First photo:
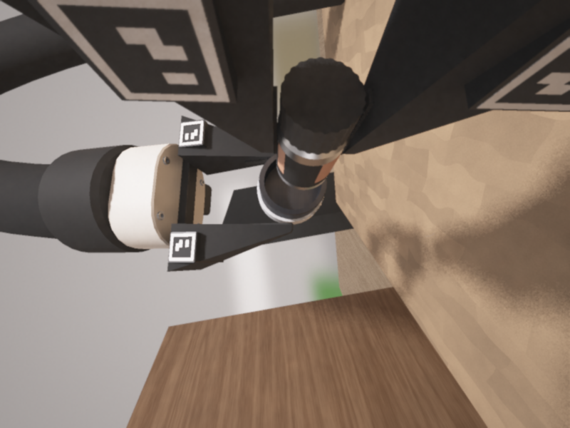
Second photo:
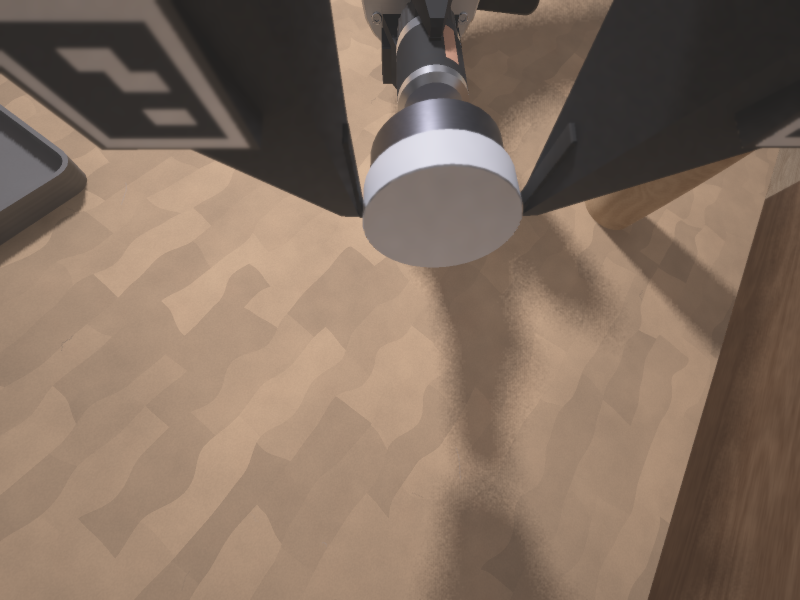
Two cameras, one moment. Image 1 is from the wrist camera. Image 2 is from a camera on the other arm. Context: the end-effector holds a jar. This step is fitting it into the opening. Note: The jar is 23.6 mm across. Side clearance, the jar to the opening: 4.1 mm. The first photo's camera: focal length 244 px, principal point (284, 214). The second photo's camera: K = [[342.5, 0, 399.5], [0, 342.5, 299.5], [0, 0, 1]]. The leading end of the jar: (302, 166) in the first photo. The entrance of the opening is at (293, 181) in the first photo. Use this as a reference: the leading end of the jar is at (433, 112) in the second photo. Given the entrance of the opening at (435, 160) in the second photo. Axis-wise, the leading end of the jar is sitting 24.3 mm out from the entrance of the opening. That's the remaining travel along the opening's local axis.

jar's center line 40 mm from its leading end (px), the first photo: (318, 112)
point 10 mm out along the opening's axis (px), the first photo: (294, 174)
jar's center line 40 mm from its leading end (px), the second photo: (427, 41)
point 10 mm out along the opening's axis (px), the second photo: (433, 136)
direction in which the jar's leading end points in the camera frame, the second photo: [0.02, 0.90, -0.43]
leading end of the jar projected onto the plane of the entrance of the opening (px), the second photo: (438, 166)
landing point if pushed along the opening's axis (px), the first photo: (297, 183)

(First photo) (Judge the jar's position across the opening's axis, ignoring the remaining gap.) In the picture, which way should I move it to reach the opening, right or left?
left
